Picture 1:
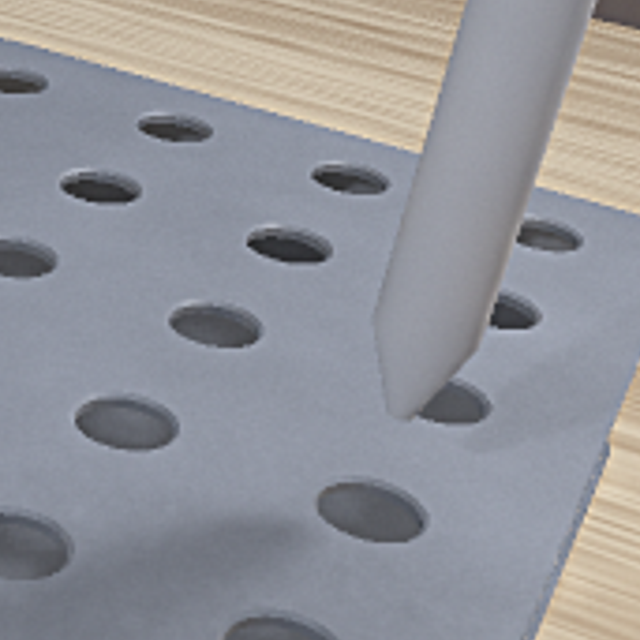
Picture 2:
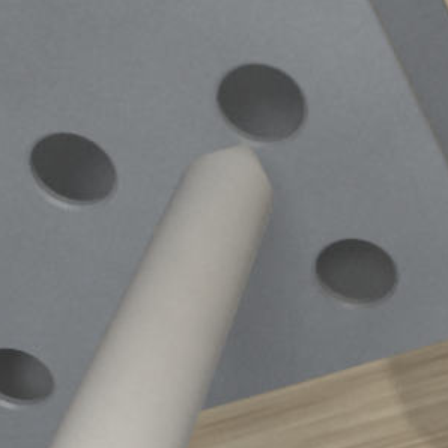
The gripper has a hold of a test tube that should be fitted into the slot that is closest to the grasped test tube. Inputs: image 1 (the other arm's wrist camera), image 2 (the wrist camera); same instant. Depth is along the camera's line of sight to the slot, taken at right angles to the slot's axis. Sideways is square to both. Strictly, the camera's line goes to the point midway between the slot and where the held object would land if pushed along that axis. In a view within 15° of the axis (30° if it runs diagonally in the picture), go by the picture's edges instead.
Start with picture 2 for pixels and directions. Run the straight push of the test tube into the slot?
No. Tilt the test tube's back end 2° farther from the camera, pivoting on its tip. Then push it straight in.
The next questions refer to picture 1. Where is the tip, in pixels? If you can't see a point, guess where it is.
(399, 414)
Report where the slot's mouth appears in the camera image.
(369, 508)
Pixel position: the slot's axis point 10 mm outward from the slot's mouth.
(389, 441)
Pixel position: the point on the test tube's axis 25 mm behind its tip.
(459, 225)
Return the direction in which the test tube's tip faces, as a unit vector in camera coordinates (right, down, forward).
[-0.13, 0.85, 0.51]
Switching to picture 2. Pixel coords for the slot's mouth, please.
(259, 106)
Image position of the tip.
(243, 153)
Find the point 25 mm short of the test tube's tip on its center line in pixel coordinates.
(203, 248)
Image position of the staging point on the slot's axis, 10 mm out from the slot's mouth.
(247, 139)
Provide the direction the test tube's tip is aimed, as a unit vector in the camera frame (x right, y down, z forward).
[0.03, -0.55, 0.84]
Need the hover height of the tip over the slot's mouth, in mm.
14.1
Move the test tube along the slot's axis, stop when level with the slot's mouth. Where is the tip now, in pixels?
(261, 106)
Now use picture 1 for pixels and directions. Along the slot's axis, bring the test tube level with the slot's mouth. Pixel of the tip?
(372, 509)
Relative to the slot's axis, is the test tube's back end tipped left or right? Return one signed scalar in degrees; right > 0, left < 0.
1
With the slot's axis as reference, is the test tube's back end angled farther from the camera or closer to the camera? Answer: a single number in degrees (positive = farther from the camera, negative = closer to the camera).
2
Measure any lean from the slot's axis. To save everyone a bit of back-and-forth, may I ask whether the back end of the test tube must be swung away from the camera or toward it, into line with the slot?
Toward
